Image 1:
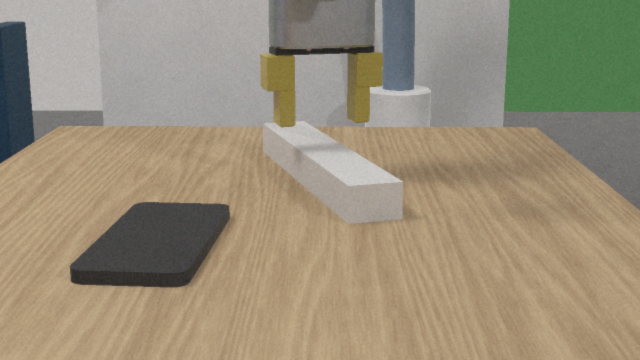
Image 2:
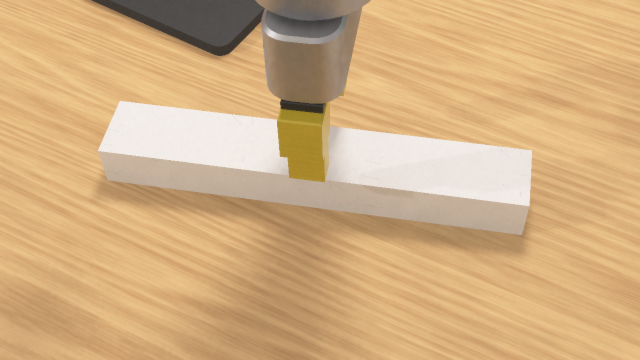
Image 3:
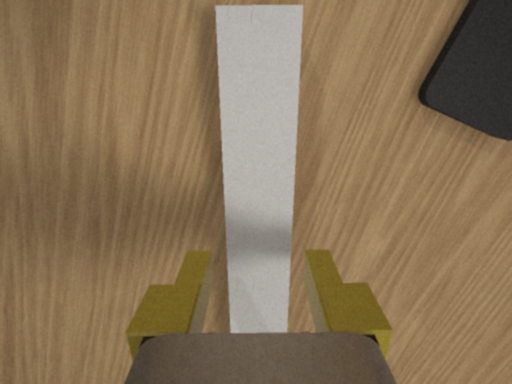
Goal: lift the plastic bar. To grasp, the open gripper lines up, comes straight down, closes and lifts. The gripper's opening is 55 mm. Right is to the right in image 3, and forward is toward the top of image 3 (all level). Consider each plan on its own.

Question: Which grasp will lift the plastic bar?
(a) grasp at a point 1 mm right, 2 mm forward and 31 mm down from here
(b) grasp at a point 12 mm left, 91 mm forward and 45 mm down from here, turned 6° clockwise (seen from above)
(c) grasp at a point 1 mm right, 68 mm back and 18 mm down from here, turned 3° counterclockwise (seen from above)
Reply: (a)

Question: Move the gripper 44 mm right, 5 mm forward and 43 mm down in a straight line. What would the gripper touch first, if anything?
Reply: The plastic bar
